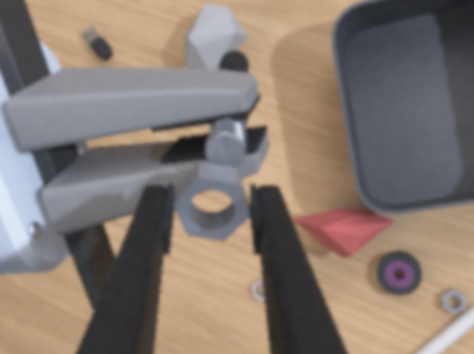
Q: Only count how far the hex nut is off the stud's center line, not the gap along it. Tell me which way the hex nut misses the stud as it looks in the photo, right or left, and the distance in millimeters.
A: Left, 2 millimeters

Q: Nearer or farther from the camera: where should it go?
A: nearer

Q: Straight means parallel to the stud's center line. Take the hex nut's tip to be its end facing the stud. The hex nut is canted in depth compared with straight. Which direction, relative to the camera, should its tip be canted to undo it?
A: Away from the camera

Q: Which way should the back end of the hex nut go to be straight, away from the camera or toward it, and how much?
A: Toward the camera, 6 degrees.
